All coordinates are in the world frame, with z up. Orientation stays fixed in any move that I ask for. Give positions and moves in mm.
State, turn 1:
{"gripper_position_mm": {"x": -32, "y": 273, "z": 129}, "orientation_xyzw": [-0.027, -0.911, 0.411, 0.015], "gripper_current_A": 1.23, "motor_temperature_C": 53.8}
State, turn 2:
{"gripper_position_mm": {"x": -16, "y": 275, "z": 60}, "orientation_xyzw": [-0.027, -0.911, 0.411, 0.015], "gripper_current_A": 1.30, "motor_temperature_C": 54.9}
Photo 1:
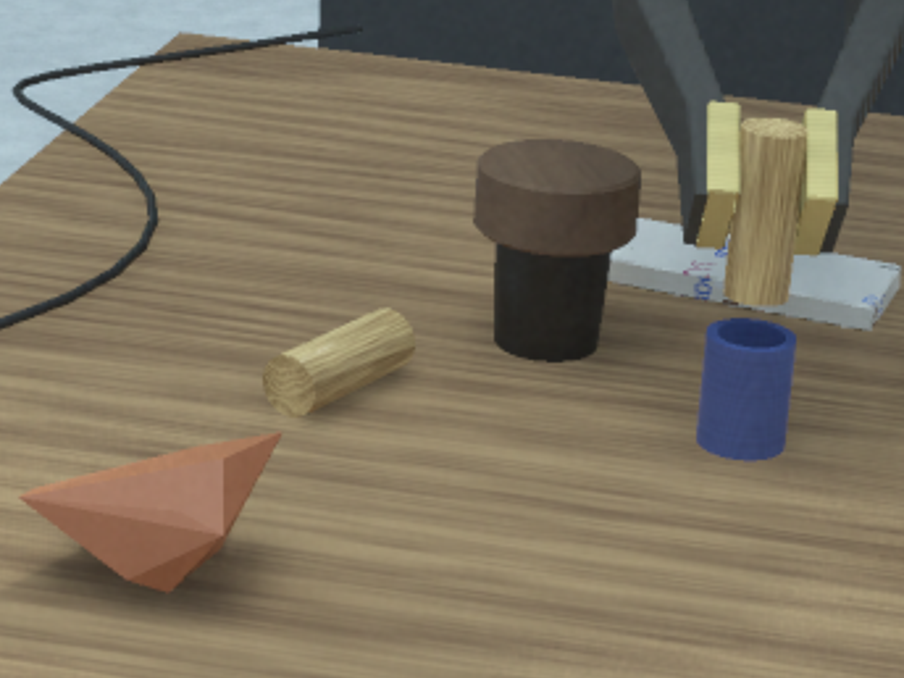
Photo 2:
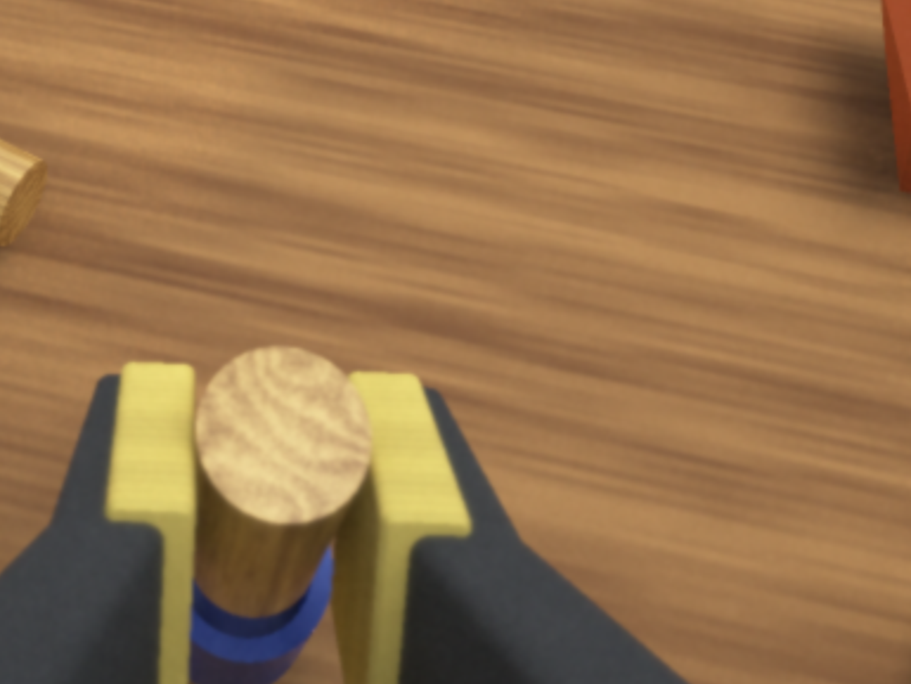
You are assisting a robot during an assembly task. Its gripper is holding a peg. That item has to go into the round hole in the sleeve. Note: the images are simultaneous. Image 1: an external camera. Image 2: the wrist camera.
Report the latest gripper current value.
1.30 A
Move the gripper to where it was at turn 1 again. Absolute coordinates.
{"x": -32, "y": 273, "z": 129}
